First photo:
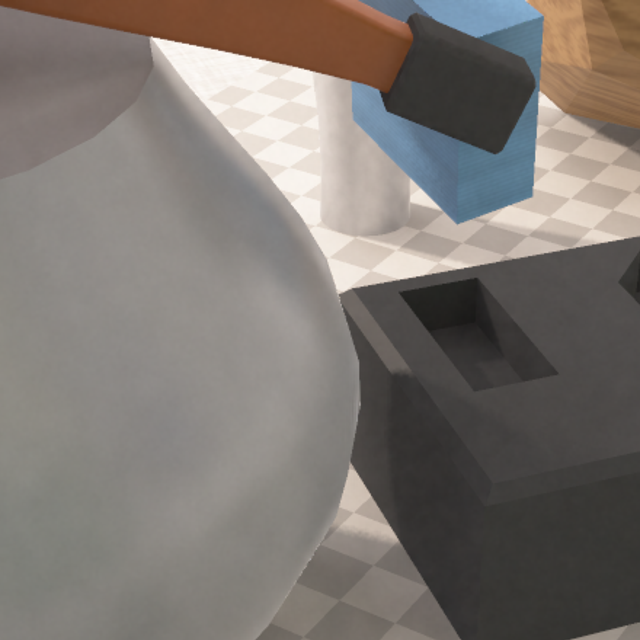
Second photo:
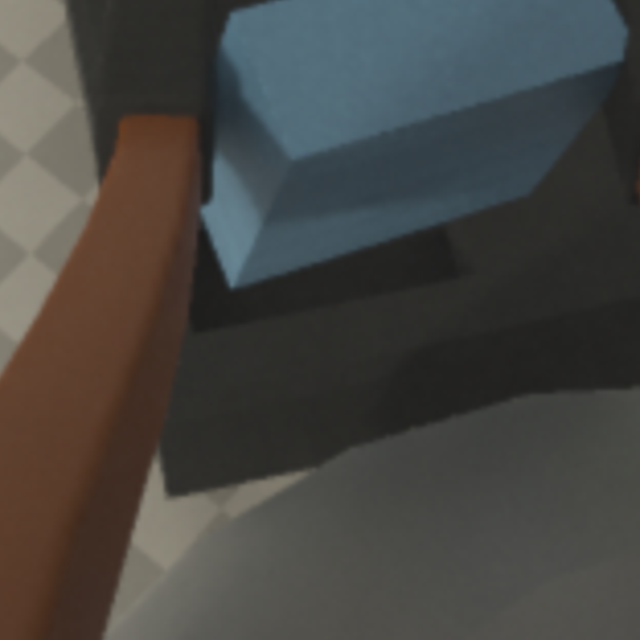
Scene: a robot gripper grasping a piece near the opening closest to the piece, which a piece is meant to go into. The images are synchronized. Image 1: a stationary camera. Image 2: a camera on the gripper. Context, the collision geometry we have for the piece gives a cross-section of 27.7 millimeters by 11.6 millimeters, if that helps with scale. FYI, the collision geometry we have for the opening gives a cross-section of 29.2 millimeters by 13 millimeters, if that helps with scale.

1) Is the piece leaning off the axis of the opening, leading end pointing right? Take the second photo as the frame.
no

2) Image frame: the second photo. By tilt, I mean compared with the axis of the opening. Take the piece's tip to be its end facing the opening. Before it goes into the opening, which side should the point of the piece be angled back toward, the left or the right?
It should be angled back toward the right.

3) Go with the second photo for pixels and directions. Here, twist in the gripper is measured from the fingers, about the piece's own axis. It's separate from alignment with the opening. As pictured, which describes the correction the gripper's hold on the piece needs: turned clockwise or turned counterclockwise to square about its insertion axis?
It needs to be turned clockwise.

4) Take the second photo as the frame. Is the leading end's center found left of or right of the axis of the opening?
right

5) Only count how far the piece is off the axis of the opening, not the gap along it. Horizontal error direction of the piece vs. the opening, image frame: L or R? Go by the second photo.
R

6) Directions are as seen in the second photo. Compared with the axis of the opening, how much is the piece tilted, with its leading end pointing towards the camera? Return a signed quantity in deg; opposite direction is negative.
-1

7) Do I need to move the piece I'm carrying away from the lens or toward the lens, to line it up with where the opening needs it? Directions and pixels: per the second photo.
I need to move it away from the lens.

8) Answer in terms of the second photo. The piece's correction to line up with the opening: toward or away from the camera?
Away

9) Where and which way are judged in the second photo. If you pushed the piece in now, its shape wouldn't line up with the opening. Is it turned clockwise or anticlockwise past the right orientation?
It's turned anticlockwise past it.

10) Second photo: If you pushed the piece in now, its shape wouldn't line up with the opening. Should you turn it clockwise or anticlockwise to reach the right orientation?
Turn it clockwise.
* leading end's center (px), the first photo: (440, 157)
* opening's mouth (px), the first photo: (475, 331)
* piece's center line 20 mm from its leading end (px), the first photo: (441, 23)
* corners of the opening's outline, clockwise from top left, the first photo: (398, 292), (477, 277), (559, 374), (474, 391)
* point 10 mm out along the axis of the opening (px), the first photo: (479, 271)
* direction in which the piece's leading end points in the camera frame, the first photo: [0.02, 0.68, 0.73]
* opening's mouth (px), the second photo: (321, 245)
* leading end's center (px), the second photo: (359, 179)
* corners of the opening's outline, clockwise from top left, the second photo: (166, 216), (442, 160), (477, 274), (192, 334)
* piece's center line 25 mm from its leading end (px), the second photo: (437, 42)
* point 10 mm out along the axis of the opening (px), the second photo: (326, 203)
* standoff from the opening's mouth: 28.7 mm
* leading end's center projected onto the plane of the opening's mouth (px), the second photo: (340, 305)
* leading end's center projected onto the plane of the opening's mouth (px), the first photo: (433, 340)

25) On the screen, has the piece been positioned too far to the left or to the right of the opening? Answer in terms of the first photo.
It has been positioned too far to the left.

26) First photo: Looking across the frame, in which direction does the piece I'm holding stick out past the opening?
To the left.
